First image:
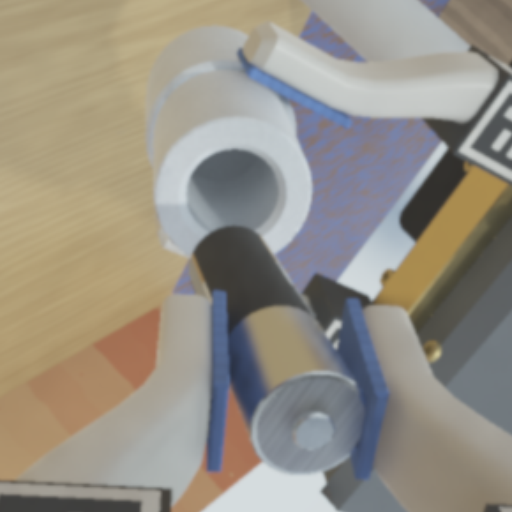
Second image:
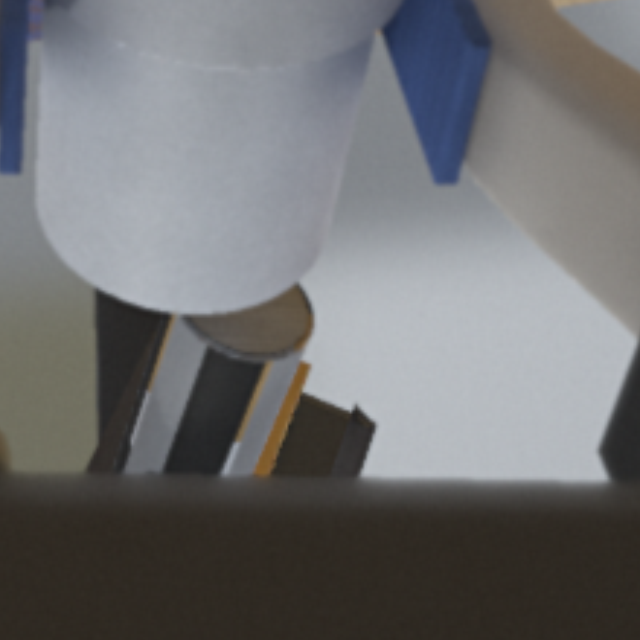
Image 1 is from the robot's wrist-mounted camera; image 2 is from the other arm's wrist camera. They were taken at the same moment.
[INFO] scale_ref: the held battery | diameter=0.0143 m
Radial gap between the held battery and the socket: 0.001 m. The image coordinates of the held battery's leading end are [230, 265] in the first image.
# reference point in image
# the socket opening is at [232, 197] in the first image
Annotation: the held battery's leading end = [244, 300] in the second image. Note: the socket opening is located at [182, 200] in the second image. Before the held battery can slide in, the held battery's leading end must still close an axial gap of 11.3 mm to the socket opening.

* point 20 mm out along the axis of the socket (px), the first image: [243, 249]
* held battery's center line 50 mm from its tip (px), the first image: [311, 427]
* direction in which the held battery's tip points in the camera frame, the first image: [-0.16, -0.51, 0.85]
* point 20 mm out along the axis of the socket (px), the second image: [163, 335]
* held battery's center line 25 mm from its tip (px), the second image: [185, 457]
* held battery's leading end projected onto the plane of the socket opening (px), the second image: [259, 221]
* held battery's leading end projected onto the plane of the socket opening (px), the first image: [225, 236]
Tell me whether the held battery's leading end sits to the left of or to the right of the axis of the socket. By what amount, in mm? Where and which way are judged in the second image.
right, 7 mm
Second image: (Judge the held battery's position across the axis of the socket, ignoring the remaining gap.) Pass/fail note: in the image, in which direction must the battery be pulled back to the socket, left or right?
Left
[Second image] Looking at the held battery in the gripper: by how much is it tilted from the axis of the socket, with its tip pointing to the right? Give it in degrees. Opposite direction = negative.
7
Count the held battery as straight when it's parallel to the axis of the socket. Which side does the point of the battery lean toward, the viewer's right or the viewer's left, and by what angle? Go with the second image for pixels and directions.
The viewer's right, 7°
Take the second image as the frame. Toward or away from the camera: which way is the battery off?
Toward the camera
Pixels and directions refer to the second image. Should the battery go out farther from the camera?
Yes
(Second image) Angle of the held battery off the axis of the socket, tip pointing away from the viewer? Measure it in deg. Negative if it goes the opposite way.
4
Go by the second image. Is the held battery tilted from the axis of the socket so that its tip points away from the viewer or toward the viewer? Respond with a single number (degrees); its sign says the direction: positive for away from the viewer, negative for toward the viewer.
4
